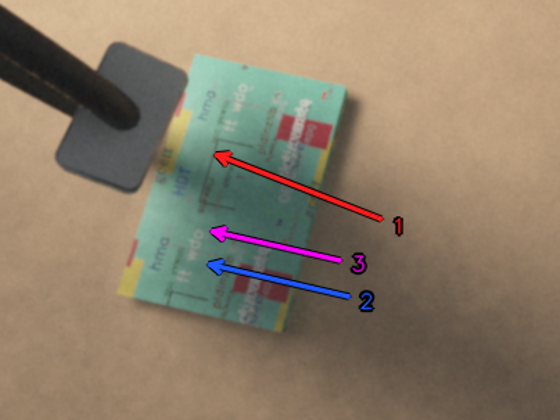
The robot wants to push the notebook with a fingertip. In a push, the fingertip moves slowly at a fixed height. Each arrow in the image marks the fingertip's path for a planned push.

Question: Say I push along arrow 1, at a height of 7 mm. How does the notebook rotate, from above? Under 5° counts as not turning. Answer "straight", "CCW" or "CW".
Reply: CCW

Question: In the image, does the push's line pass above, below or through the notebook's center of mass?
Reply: Above it

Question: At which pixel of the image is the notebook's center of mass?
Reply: (238, 188)
